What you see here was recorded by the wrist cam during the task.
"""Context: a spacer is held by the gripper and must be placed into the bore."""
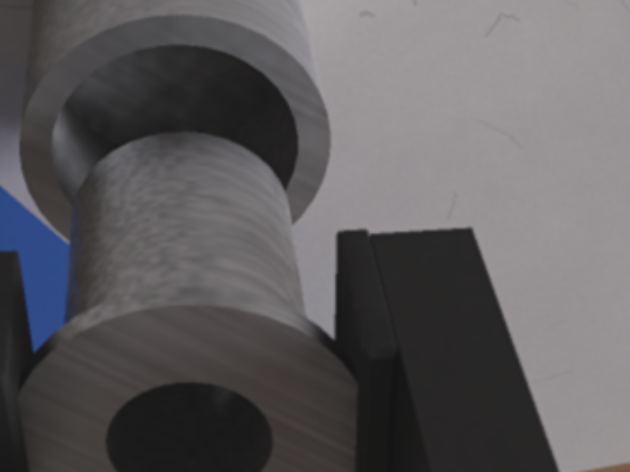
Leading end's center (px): [180, 223]
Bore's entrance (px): [174, 152]
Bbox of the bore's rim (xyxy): [52, 45, 298, 248]
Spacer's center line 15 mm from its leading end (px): [184, 330]
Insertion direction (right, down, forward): [0.03, -0.58, 0.81]
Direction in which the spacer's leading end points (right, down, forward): [0.05, -0.57, 0.82]
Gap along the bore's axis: 5.9 mm
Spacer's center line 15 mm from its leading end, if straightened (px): [187, 332]
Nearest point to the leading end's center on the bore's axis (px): [176, 188]
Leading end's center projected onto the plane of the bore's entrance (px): [177, 187]
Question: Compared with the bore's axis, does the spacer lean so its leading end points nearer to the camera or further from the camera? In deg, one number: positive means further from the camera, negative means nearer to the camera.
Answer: 1
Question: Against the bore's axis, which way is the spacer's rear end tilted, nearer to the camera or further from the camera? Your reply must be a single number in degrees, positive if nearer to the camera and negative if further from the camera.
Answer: 1
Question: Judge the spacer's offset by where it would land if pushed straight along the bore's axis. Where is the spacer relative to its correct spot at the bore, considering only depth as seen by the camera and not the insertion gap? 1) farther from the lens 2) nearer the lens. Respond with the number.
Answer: 1
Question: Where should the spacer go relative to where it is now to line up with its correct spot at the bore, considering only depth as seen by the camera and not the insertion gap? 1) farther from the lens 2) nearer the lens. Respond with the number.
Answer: 2
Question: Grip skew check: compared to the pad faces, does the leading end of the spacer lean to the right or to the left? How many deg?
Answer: 1 degree right
